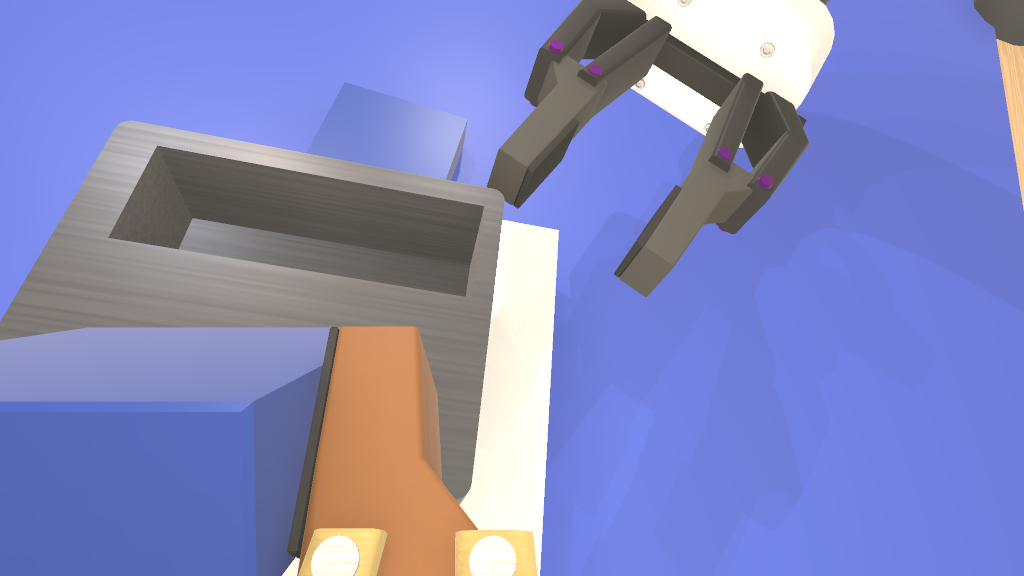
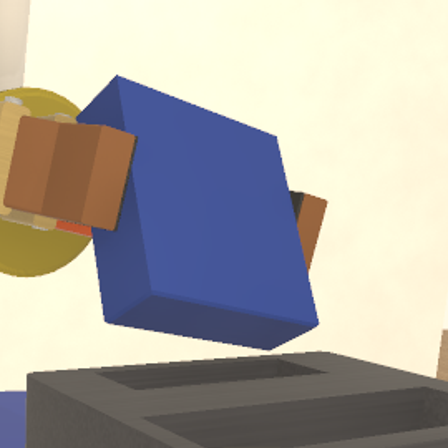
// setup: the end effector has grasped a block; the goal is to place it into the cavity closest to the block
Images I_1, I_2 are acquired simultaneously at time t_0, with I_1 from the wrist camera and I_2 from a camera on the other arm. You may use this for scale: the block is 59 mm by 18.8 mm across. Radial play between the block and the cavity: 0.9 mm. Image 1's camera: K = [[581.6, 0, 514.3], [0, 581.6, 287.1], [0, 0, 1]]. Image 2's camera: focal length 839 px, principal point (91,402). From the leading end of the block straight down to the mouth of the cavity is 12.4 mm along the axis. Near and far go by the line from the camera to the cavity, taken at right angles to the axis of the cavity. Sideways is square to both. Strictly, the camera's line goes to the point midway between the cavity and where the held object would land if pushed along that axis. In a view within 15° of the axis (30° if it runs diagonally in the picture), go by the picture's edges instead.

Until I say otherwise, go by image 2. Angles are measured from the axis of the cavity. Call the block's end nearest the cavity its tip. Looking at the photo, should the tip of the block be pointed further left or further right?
It should be pointed further left.

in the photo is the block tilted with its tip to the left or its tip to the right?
right

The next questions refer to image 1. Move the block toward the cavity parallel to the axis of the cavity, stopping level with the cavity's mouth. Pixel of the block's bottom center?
(256,395)

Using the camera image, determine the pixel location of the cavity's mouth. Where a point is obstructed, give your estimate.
(256,394)

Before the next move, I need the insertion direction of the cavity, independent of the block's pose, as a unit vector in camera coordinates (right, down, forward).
[-0.19, 0.48, 0.86]

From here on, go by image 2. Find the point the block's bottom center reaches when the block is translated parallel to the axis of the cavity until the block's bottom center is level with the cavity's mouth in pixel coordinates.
(213,372)

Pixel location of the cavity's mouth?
(214,372)

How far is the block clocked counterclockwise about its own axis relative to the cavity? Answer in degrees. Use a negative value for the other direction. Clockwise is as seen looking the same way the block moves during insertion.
8

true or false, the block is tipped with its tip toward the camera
true

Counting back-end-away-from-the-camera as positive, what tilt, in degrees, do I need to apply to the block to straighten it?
-31 degrees

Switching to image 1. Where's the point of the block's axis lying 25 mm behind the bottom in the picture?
(167,406)

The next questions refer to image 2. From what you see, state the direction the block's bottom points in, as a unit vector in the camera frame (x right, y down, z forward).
[0.12, 0.94, -0.31]

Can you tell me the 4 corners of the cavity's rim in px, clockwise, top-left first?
(94,372), (278,358), (329,372), (136,390)

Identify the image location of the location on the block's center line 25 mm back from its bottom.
(201,240)

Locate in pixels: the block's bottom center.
(217,325)

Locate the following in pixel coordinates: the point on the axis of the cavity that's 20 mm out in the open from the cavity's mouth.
(220,296)

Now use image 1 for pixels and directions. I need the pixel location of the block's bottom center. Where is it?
(243,375)
